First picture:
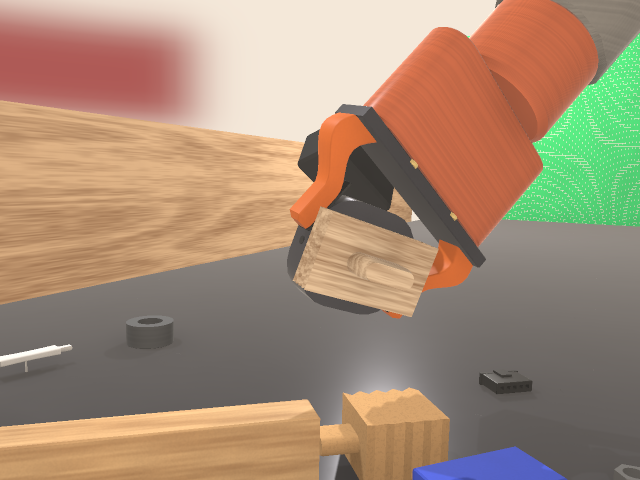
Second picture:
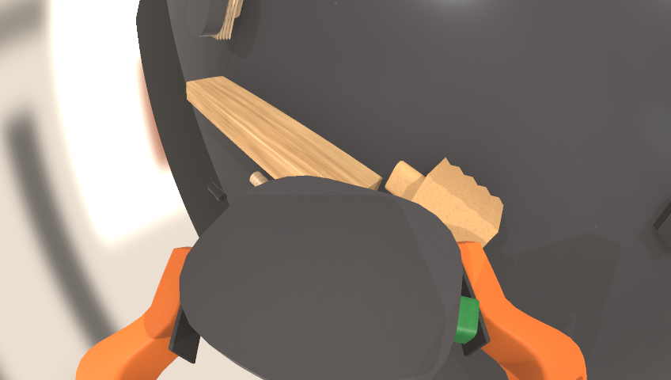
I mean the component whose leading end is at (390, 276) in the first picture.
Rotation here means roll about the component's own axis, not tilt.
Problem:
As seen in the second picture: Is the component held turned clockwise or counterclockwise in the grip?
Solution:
clockwise
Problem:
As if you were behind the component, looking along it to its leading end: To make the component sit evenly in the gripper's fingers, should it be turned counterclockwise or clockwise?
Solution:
counterclockwise
